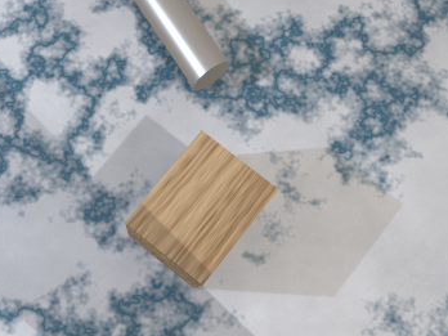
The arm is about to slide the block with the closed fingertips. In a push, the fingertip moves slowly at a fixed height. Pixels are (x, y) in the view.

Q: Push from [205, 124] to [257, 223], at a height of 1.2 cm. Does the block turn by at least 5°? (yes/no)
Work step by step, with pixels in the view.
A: In the view, it goes mostly down.
The center of mass is at [197, 214]. Projected to the push's height, it's at [194, 218].
The push's line passes right of the center of mass.
Pushing down, right of the center of mass, turns it clockwise.
Answer: yes
